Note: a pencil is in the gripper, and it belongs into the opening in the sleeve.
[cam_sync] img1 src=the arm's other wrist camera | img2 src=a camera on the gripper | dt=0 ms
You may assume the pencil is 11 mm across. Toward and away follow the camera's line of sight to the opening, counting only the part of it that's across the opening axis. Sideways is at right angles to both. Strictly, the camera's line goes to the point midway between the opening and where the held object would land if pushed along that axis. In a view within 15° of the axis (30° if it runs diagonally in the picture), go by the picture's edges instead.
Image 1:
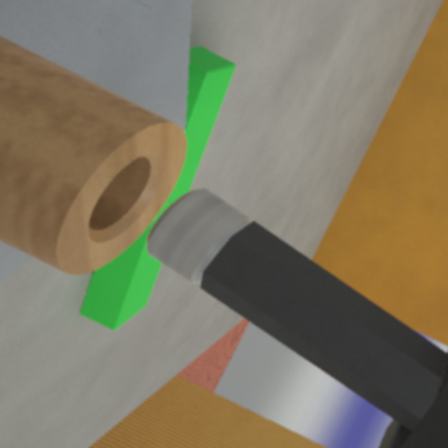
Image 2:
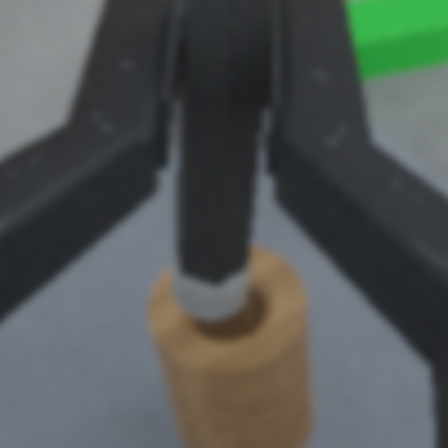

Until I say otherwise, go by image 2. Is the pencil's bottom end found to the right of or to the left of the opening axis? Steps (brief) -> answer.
Leading end at (209, 291), opening at (226, 304)
Gap along the axis ≈ 8.1 mm
Pushed straight in, it lands at (214, 322)
Its miss has a component of 14.9 px to the left
Scale that way ≈ 6.69 px/mm
Offset = 14.9 / 6.69 = 2.2 mm
So: Left
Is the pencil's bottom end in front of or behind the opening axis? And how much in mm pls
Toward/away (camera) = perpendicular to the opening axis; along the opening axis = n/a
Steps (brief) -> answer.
Image 2: leading end at (209, 291), opening at (226, 304)
Image 1: leading end at (173, 216), opening at (128, 197)
Let g be the gap along the axis, d the offset away from image 2's camera, and s the offset to the right in image 2
s ≈ -2.2 mm
In image 2 it looks 2.3 mm out along the axis: 0.57 g + 0.82 d + 0.01 s = 2.3
In image 1 it looks 6.0 mm out along the axis: 0.91 g + 0.34 d + 0.23 s = 6.0
Solving: g = 8.2 mm, d = -2.9 mm
So: In front, 2.9 mm
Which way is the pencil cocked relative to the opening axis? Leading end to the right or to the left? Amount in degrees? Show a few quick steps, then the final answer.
Leading end at (209, 291)
50 mm back along its center line: (224, 36)
If it were straight, that would be at (163, 32)
The difference has a component of 59.3 px to the right
At about 8.98 px/mm, that's 59.3 / 8.98 = 6.6 mm
Its tail end leans asin(6.6 / 50) = 8° that way, so its leading end points to the left
So: Left, 8°
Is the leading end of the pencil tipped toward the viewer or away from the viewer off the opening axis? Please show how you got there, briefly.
If it were straight, the pencil would be seen about 36° from end-on
It's seen about 34° from end-on
Its tail end leans 36 - 34 = 2° toward the viewer, so its leading end points away from the viewer
So: Away
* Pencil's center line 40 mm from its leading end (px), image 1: (413, 380)
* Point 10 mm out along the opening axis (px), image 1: (192, 228)
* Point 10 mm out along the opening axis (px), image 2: (220, 266)
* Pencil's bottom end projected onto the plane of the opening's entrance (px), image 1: (119, 190)
